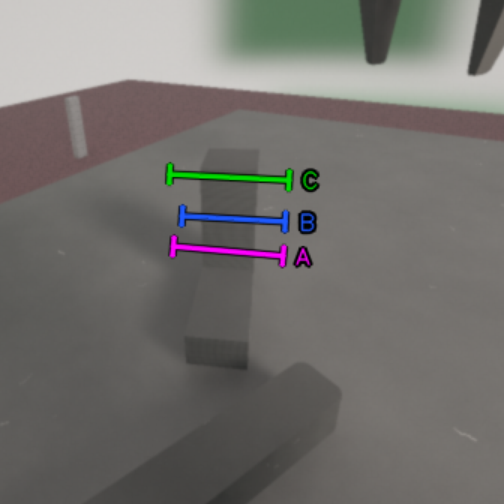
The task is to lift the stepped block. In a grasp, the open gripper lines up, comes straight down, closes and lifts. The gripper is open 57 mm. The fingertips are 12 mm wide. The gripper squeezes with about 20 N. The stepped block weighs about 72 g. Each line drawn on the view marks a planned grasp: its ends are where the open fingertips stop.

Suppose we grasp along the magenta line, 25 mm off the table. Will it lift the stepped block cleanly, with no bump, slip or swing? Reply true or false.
true
